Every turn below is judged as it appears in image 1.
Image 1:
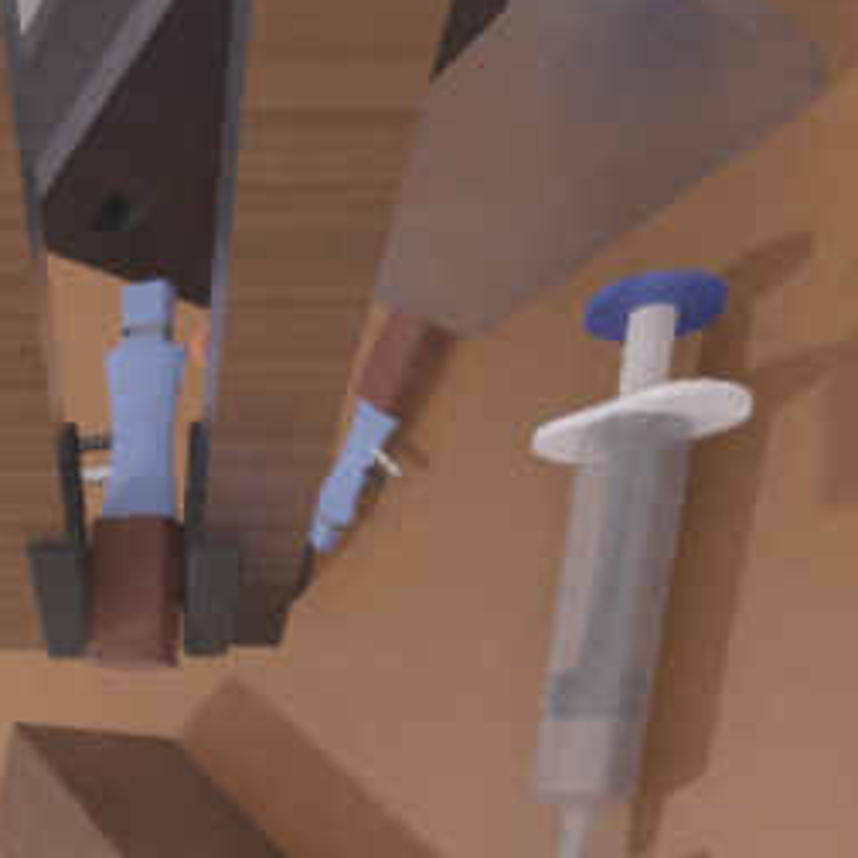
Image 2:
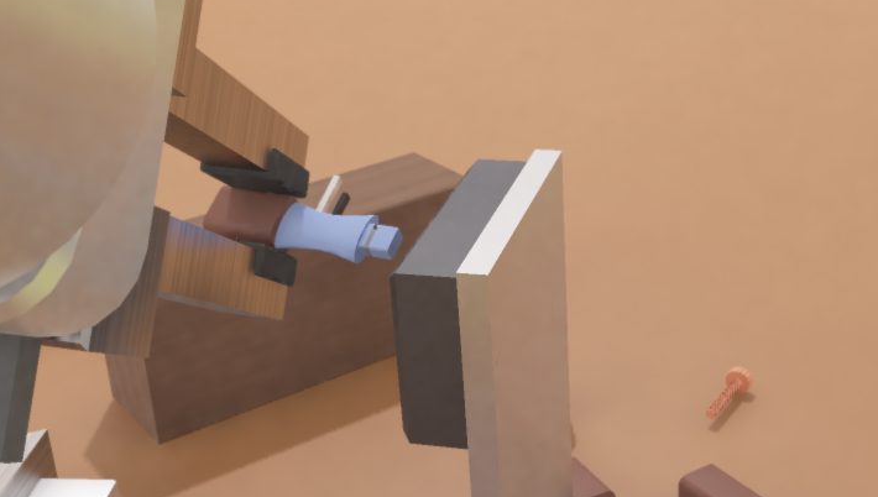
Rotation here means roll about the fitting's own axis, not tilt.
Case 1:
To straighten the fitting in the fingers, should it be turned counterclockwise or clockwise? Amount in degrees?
clockwise, 27 deg

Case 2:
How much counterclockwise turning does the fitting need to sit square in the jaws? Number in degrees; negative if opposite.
-27
